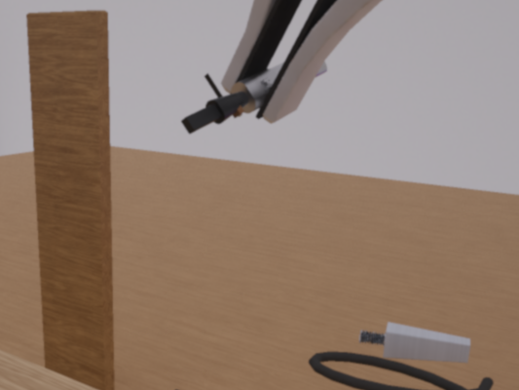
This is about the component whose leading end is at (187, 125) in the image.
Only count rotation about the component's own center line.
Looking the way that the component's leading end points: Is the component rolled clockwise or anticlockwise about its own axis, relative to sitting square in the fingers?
anticlockwise
